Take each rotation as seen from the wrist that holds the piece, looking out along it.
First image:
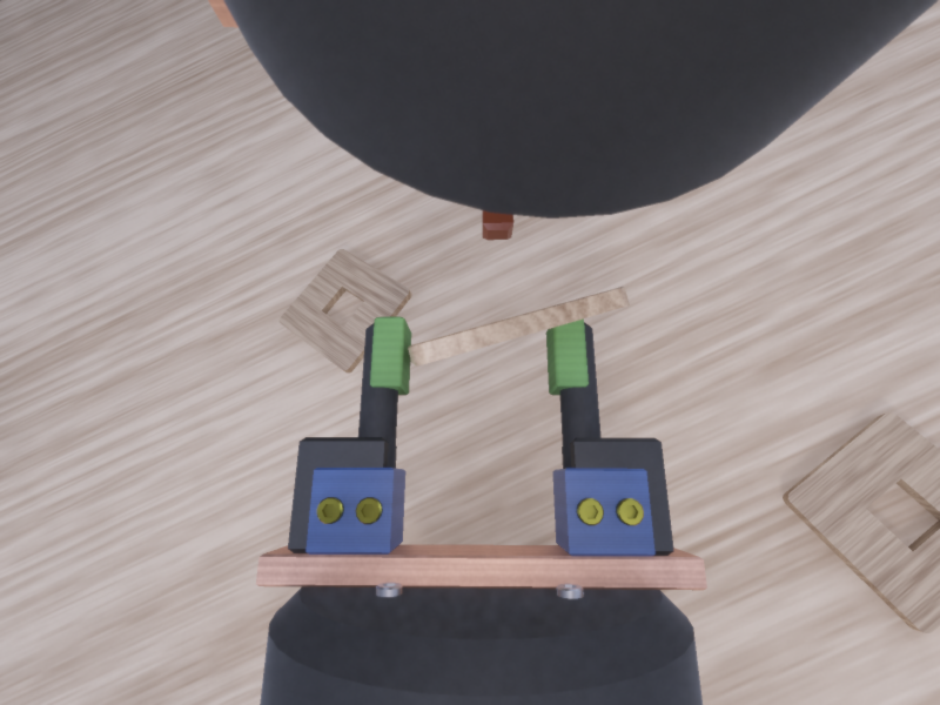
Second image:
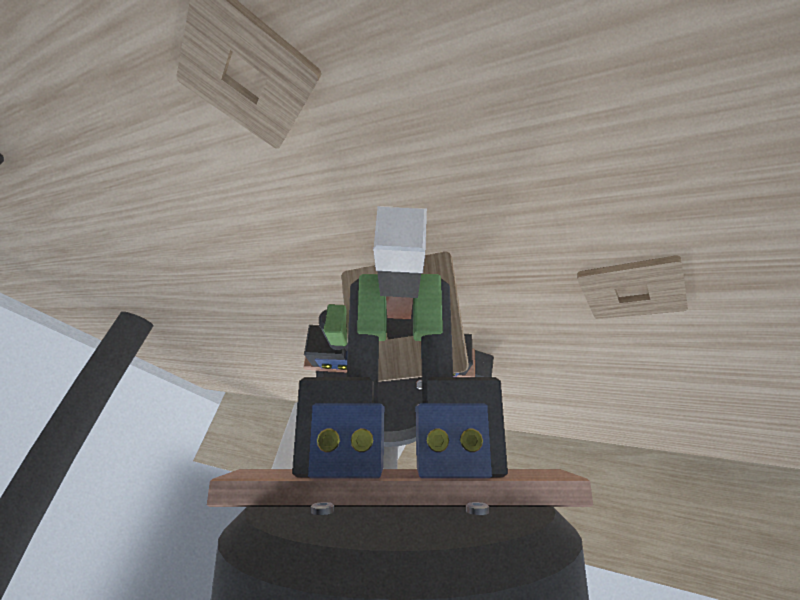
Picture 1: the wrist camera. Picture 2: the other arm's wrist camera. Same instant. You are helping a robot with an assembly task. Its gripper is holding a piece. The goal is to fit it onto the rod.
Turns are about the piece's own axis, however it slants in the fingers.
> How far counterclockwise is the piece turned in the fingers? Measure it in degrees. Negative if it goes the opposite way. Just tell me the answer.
-11
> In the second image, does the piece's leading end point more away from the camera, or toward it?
Toward
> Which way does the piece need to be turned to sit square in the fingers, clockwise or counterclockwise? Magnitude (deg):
Counterclockwise, 11°
